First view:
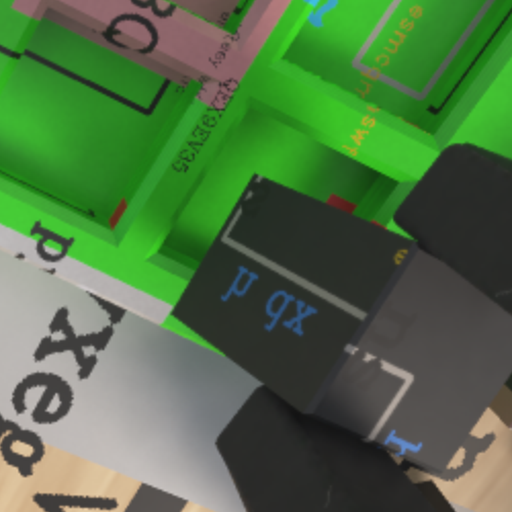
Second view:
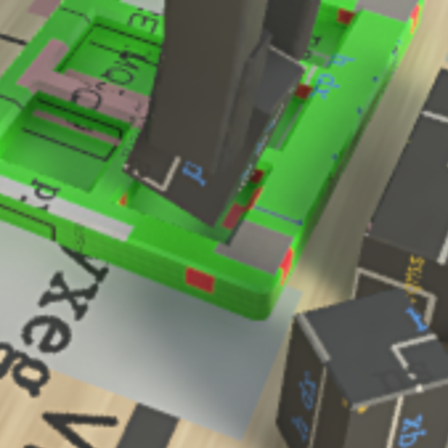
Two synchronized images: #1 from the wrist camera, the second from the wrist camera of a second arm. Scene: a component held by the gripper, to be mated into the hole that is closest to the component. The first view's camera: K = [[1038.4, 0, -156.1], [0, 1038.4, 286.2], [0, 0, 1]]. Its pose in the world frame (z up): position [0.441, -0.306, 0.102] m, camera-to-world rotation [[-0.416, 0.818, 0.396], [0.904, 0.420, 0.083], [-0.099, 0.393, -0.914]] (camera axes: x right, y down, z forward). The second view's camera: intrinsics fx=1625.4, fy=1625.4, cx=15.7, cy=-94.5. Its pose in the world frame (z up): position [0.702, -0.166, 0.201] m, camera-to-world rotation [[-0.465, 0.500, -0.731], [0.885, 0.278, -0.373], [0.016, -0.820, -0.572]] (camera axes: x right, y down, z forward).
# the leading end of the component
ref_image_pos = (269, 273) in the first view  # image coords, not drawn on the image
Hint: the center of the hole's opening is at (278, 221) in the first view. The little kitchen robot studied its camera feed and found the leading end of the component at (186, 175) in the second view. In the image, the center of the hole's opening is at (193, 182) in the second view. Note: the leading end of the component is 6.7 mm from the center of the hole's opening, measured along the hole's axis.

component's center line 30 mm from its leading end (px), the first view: (425, 361)
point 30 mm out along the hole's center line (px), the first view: (353, 310)
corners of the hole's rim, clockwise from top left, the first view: (252, 109), (404, 185), (301, 324), (158, 256)
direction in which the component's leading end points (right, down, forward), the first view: [-0.19, -0.34, 0.92]
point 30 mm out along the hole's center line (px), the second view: (205, 73)
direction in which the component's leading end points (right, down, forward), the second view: [-0.30, 0.80, 0.51]
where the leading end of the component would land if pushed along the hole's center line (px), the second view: (183, 199)
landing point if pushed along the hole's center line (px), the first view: (256, 255)
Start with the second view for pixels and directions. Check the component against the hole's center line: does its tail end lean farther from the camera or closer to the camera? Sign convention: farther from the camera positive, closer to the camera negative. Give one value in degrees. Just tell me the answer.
5
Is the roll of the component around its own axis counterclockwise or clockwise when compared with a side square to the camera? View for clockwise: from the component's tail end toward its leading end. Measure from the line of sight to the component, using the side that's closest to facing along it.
clockwise
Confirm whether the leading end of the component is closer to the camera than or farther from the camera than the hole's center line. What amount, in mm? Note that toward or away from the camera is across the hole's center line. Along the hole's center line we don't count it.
closer, 5 mm
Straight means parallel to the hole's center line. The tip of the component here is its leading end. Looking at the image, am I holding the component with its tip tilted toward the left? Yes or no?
Yes
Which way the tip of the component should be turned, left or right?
It should be turned to the right.
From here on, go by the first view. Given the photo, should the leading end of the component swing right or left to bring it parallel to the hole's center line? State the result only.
right
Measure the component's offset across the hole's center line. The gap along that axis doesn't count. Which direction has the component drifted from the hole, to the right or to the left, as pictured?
It has drifted to the left.
